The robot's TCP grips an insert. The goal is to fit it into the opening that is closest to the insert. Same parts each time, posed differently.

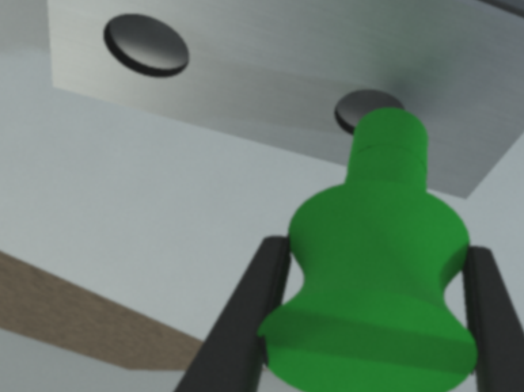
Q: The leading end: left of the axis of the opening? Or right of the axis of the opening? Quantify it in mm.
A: 8 mm right
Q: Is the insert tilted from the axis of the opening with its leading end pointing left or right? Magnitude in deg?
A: 2° right
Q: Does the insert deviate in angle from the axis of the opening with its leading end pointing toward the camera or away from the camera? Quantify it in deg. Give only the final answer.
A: 8° away
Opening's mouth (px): [370, 115]

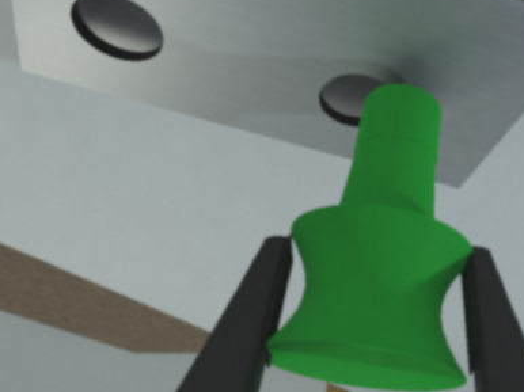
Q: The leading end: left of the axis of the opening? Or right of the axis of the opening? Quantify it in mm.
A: 15 mm right
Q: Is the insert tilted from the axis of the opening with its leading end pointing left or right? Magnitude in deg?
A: 5° right
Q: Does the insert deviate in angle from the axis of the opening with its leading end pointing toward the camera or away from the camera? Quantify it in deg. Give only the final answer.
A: 7° toward
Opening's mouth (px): [357, 101]

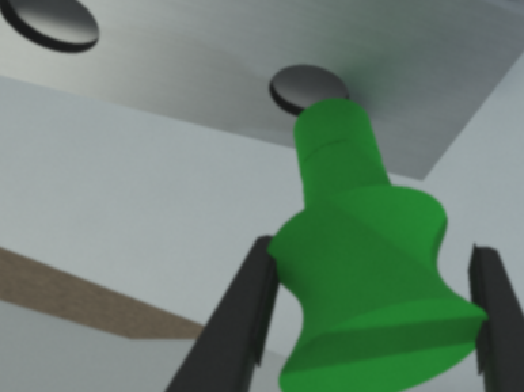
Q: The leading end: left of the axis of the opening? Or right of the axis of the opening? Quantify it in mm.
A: 9 mm right
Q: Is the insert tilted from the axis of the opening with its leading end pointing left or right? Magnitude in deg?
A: 15° left
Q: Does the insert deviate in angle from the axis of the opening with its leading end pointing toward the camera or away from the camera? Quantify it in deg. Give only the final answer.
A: 8° away
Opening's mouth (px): [309, 93]
